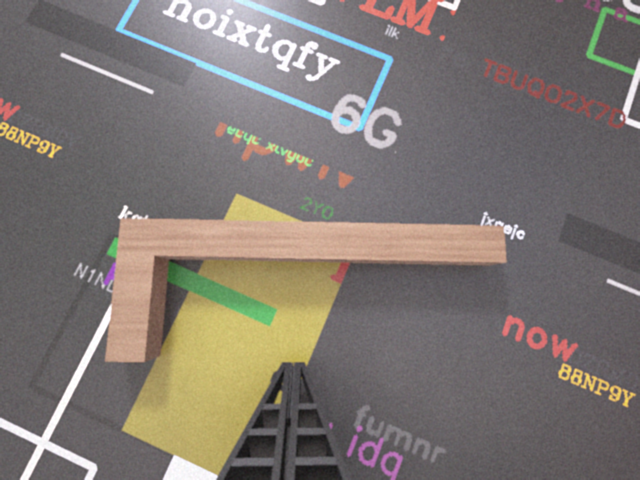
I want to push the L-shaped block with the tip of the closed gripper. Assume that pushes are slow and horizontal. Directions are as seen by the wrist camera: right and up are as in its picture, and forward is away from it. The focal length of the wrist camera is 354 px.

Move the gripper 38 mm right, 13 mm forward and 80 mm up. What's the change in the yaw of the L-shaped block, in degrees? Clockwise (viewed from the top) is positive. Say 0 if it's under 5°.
-23

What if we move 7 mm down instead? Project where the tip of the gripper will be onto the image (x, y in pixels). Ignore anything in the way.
(293, 384)
